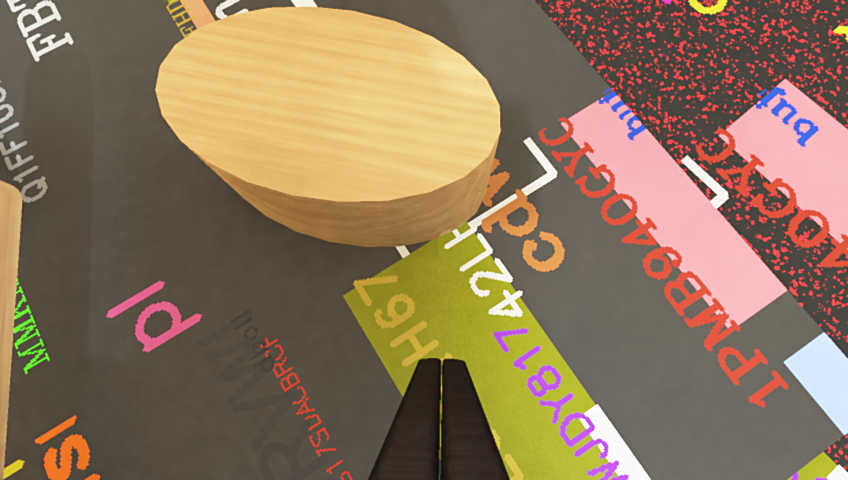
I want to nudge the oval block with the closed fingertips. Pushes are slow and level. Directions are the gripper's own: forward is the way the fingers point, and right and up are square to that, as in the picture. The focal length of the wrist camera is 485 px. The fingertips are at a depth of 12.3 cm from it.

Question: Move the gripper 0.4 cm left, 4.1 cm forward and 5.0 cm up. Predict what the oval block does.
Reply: It slides, and turns counterclockwise by about 20° (seen from above).

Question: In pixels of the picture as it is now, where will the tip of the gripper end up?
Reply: (431, 134)

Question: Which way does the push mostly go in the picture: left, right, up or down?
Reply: up
